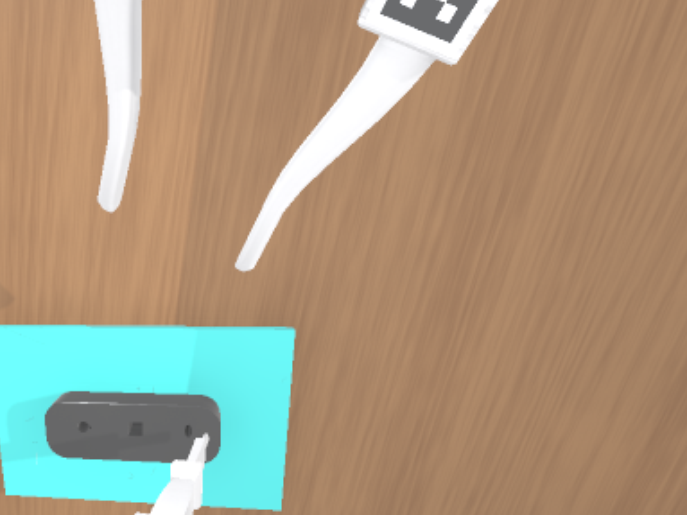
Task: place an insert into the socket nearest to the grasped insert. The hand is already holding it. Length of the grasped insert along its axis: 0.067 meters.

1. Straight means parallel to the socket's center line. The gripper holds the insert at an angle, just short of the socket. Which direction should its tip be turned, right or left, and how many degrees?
Left, 9 degrees
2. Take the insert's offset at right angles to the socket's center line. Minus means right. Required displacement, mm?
6.4 mm
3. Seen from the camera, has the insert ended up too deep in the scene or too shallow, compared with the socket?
Too shallow
